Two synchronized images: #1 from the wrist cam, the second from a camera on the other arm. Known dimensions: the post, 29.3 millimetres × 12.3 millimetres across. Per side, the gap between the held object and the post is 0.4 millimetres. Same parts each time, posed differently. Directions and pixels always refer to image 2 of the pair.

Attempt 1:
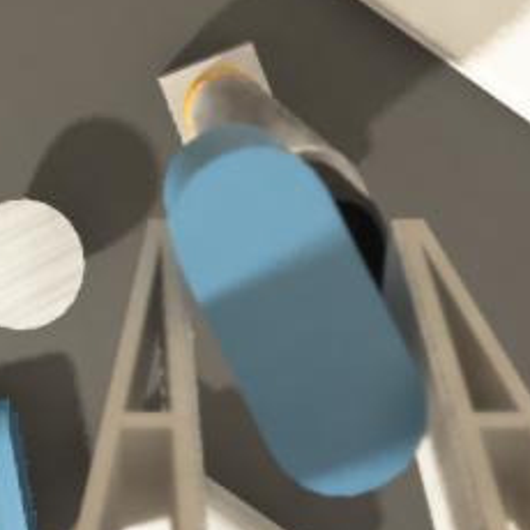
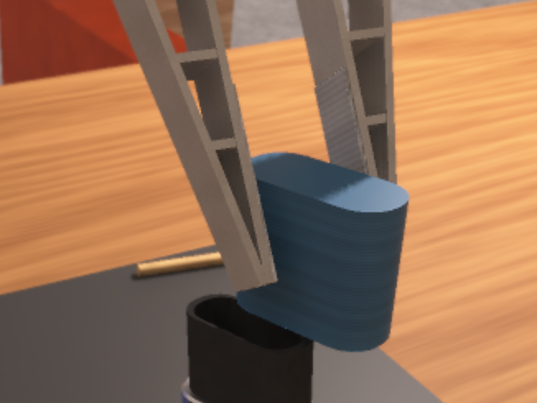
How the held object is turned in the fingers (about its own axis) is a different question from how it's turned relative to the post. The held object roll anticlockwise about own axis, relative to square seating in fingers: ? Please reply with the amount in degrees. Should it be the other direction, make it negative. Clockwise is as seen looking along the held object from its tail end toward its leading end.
26.3
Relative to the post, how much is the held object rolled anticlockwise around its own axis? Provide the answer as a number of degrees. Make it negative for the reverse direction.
5.1
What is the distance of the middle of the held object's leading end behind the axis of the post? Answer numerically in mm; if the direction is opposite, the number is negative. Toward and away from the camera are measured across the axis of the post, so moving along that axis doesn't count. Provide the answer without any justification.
-0.2
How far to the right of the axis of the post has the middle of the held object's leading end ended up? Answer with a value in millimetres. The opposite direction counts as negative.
12.3
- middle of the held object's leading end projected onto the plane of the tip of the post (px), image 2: (310, 323)

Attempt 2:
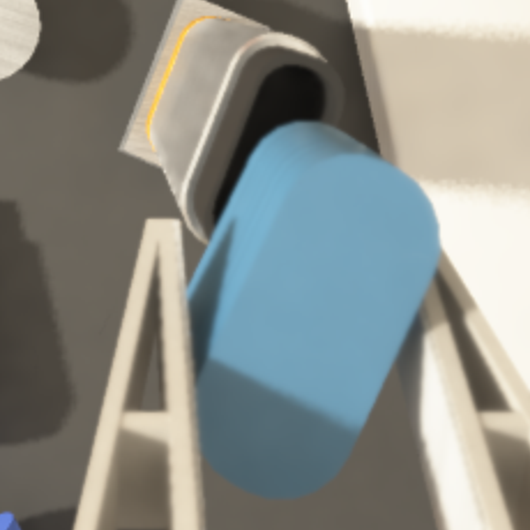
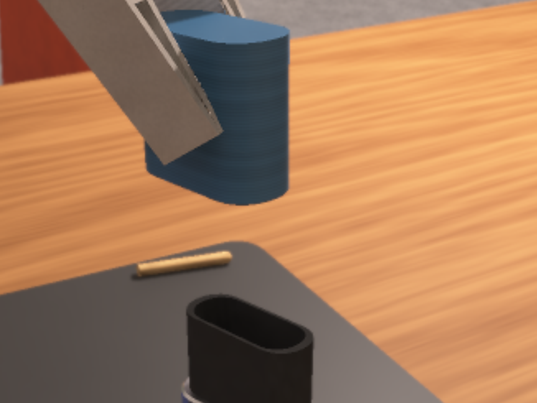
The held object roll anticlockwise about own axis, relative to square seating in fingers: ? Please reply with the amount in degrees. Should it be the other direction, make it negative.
-26.9
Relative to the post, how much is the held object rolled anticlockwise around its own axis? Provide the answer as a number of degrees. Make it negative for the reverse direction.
-4.5
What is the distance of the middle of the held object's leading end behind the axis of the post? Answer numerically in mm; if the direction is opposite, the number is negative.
6.4
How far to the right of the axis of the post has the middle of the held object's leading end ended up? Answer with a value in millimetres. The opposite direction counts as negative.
-6.0
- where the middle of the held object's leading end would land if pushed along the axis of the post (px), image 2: (218, 307)
